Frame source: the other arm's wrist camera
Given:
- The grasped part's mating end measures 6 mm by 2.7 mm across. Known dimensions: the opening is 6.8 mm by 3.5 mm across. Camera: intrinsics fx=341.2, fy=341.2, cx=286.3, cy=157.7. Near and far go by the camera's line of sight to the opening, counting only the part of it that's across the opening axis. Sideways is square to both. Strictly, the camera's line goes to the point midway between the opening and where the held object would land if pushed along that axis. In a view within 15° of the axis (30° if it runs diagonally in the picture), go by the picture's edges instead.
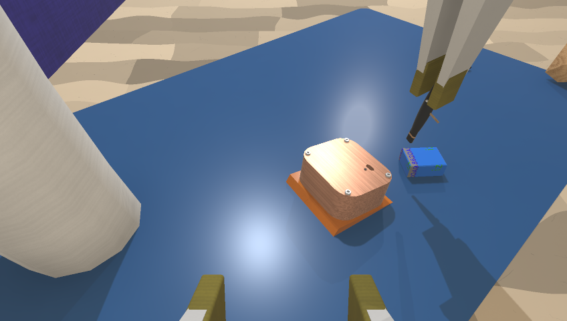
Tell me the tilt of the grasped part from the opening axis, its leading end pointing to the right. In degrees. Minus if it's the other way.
-4
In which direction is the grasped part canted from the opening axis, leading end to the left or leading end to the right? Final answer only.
left
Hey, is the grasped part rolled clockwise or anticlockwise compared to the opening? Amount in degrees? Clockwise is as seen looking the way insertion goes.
Can't tell exactly from this view: somewhere between 43° clockwise and 2° anticlockwise. I'd look again from closer, or from another side.
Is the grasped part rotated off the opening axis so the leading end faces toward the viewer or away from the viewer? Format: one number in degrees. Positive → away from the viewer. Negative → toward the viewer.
+11
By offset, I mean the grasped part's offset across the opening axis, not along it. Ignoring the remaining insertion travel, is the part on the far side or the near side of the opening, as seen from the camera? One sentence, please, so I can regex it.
It is on the far side.
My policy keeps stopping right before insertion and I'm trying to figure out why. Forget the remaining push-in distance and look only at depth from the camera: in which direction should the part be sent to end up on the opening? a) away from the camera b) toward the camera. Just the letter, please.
b
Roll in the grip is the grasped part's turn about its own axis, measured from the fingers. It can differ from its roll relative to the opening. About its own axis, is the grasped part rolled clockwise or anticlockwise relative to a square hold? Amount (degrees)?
Can't tell exactly from this view: somewhere between 29° clockwise and 17° anticlockwise. I'd look again from closer, or from another side.
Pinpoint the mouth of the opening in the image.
[370, 167]
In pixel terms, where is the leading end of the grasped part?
[409, 140]
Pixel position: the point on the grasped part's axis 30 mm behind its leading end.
[426, 109]
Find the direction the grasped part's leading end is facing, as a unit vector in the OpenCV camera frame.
[-0.09, 0.63, 0.77]
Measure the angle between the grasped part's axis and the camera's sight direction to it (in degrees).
49°
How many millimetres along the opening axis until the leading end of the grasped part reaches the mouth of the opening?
16 mm
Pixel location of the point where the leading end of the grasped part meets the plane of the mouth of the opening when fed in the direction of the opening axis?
[401, 157]
